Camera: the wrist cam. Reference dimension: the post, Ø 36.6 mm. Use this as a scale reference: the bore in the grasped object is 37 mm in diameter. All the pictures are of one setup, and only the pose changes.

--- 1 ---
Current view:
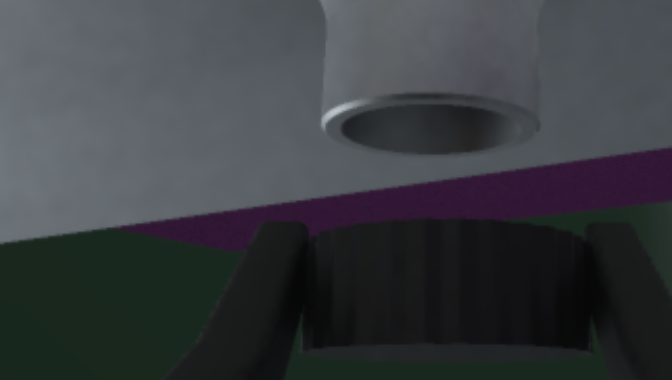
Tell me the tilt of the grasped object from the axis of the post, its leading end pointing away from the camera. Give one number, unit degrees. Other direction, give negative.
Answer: 0
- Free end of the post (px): (430, 131)
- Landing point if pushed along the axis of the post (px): (446, 123)
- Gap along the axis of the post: 1.90 cm

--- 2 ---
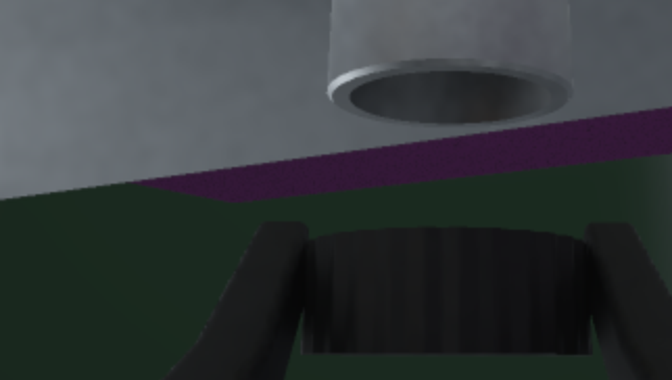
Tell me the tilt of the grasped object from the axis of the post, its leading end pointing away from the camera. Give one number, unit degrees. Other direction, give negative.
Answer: 0
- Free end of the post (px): (450, 100)
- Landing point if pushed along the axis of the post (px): (446, 120)
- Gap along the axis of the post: 1.93 cm

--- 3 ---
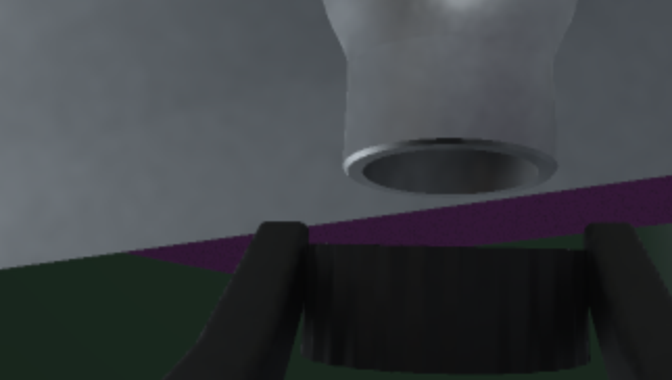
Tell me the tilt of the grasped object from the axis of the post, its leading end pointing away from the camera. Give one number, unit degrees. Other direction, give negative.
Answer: -10
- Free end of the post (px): (450, 173)
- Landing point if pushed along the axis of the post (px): (446, 155)
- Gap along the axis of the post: 1.40 cm

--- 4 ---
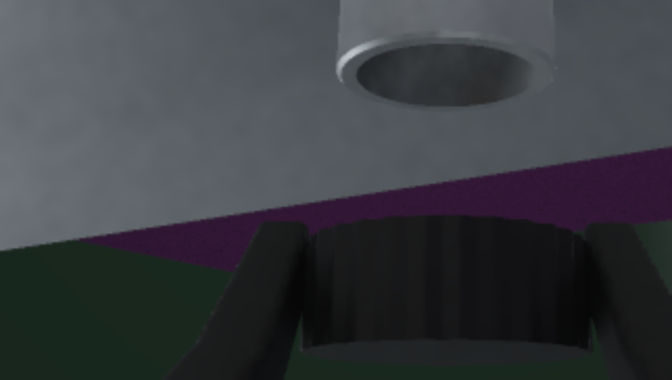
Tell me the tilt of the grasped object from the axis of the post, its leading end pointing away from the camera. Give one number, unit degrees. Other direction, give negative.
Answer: 0
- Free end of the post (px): (446, 77)
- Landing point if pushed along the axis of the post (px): (446, 77)
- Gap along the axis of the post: 2.69 cm
